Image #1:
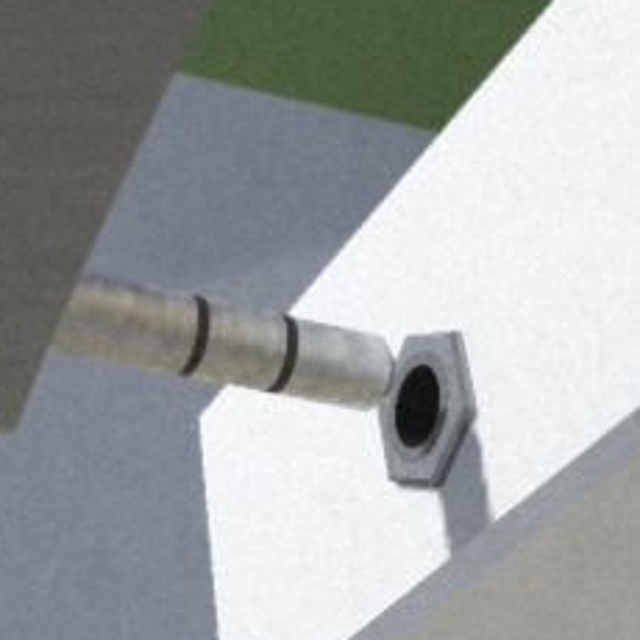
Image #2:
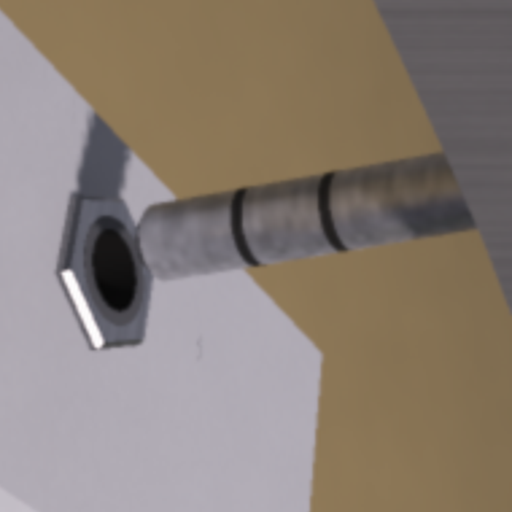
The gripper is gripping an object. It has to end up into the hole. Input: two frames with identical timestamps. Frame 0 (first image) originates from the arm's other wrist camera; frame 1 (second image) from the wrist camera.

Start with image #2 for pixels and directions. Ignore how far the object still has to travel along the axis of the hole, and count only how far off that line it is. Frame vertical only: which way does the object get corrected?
Toward the bottom
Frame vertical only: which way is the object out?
Toward the top
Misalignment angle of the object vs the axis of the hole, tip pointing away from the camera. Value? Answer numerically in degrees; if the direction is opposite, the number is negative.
1
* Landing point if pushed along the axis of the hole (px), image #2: [95, 254]
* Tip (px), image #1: [381, 375]
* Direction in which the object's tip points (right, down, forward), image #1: [0.95, 0.20, 0.25]
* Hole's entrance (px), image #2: [114, 270]
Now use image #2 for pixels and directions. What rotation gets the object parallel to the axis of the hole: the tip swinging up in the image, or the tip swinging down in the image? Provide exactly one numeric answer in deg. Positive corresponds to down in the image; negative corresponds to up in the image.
1
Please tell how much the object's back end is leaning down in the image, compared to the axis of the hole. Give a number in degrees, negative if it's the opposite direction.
1
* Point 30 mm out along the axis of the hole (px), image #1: [77, 344]
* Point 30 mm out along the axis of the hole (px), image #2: [450, 207]
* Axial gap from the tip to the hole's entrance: 5.0 mm
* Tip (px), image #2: [149, 244]
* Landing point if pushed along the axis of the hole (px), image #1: [436, 385]
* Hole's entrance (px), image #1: [417, 406]
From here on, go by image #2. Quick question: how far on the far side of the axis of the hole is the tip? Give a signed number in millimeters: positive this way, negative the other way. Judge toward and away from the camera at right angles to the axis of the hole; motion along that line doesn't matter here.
-2.6
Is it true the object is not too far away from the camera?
Yes
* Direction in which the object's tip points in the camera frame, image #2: [-0.95, 0.17, 0.27]
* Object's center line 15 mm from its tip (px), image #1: [210, 340]
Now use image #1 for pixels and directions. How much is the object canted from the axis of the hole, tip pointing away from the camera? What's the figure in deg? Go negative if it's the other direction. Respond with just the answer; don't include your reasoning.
0
